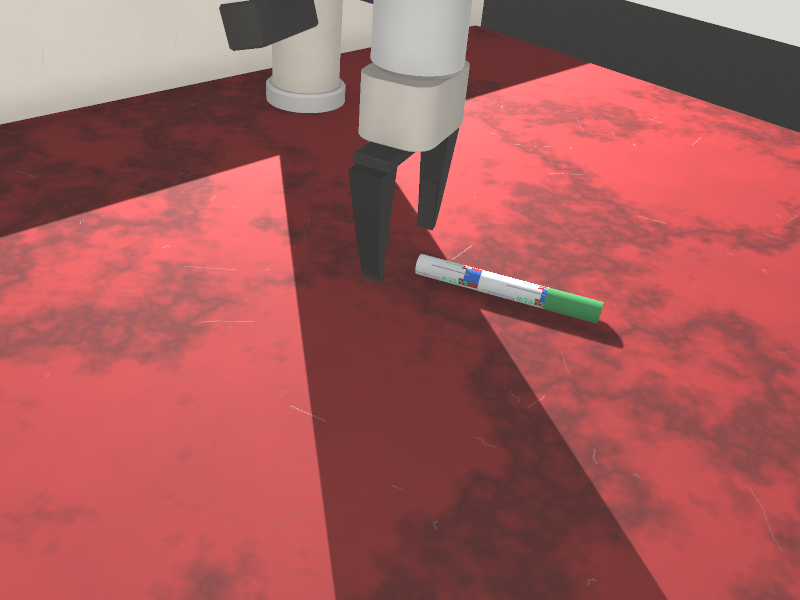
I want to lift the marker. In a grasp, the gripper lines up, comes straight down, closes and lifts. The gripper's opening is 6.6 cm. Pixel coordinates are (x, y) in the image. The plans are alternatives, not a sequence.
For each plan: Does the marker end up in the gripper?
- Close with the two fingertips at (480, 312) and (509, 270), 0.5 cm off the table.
Yes
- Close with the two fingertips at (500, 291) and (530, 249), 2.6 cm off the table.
No
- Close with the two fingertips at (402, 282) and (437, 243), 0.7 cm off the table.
Yes
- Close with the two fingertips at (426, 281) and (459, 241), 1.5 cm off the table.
No
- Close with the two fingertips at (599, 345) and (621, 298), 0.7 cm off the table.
No
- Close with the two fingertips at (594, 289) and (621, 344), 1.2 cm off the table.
No
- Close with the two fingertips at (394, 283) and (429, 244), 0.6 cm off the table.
No
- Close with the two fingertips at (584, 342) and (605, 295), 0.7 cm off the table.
Yes
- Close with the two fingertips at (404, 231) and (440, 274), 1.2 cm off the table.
No
